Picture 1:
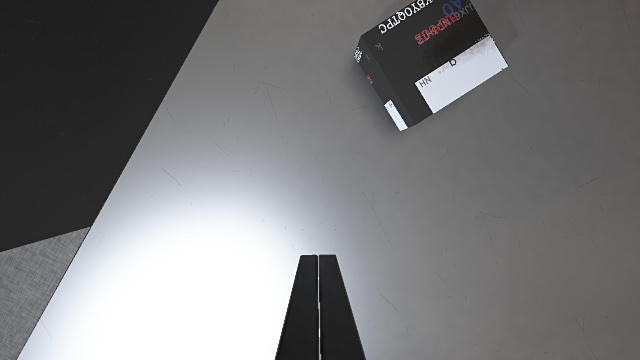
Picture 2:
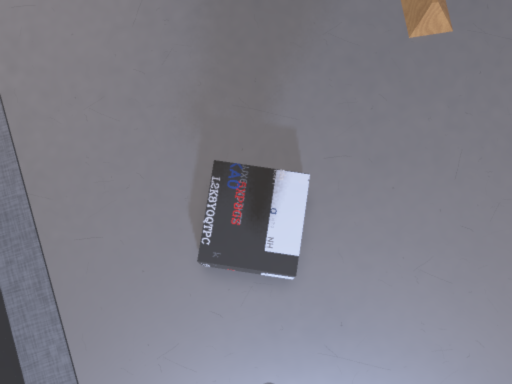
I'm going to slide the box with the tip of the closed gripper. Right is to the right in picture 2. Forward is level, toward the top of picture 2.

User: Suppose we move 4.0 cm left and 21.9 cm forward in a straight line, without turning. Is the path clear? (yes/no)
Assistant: yes
